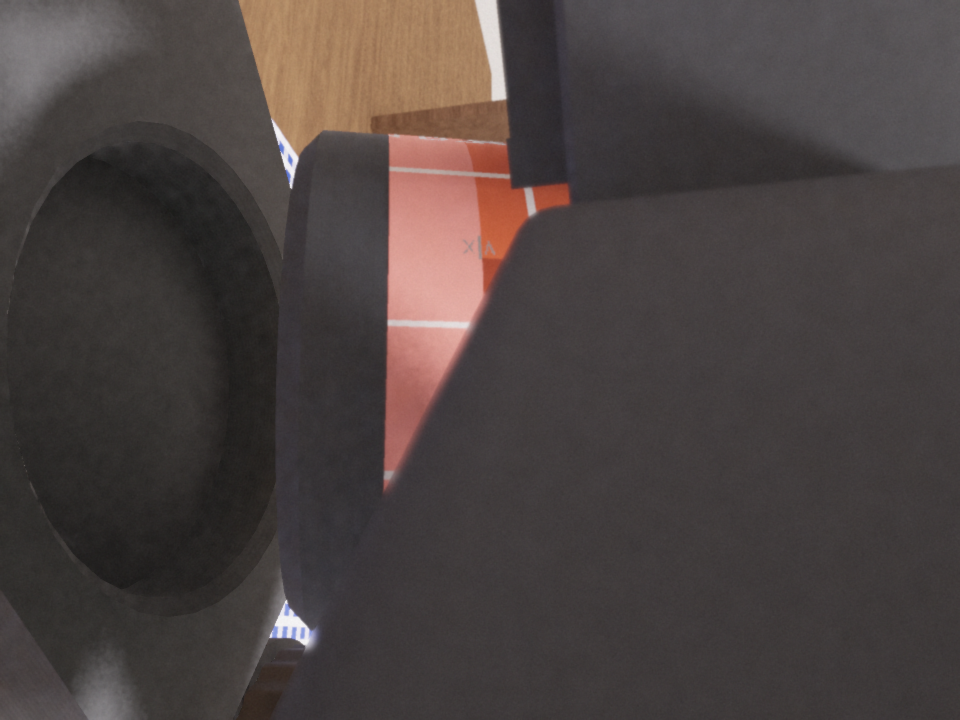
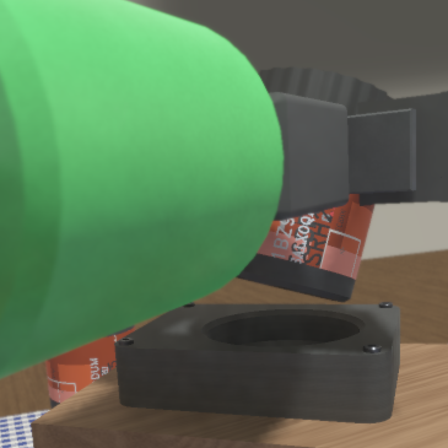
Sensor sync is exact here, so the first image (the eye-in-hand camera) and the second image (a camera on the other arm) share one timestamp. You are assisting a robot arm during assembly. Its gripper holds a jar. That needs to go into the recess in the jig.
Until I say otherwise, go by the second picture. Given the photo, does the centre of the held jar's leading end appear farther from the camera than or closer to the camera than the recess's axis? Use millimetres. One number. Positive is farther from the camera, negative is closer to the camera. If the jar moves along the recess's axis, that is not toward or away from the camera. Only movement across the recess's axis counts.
-6
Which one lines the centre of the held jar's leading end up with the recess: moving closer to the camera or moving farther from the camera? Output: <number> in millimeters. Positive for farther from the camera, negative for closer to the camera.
6
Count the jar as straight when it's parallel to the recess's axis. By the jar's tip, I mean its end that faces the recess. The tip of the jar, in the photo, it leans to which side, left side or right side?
left
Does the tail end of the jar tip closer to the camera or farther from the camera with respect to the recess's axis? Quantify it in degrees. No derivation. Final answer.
11° farther
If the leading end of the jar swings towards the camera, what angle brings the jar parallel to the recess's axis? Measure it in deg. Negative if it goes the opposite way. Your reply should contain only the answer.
-11
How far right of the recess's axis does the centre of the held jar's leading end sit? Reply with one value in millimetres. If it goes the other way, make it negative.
-2
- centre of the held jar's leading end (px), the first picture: (306, 377)
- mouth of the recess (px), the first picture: (204, 367)
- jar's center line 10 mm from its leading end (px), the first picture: (392, 379)
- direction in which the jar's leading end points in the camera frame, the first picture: [-0.99, -0.02, -0.15]
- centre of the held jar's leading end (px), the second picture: (273, 285)
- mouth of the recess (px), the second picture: (281, 325)
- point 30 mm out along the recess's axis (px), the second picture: (277, 246)
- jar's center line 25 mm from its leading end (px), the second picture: (289, 218)
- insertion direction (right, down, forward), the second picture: [0.07, 0.98, 0.19]
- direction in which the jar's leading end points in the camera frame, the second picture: [-0.24, 0.97, 0.05]
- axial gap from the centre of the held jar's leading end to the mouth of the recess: 16 mm
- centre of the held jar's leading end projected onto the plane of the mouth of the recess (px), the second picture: (274, 329)
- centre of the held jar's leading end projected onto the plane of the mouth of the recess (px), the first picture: (178, 386)
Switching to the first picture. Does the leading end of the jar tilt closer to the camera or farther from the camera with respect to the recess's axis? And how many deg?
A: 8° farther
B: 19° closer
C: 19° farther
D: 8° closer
B
